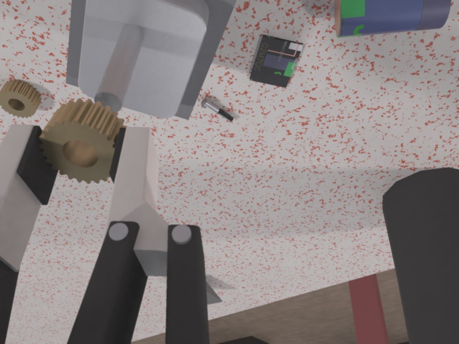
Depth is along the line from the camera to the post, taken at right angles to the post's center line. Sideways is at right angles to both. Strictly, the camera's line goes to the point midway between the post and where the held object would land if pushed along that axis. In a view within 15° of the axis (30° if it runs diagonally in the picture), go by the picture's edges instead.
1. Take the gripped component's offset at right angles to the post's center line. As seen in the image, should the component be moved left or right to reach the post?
Right
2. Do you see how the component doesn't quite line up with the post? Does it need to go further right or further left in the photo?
It needs to go further right.
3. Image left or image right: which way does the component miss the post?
Image left
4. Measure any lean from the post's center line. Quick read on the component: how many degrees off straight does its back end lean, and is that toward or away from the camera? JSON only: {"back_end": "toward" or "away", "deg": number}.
{"back_end": "toward", "deg": 8}
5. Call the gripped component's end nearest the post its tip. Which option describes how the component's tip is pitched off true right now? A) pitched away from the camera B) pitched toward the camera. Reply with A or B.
A
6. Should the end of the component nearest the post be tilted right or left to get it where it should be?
left
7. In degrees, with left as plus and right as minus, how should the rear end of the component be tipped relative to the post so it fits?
-5°
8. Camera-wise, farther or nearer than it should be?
Farther
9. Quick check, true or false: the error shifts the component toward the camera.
False
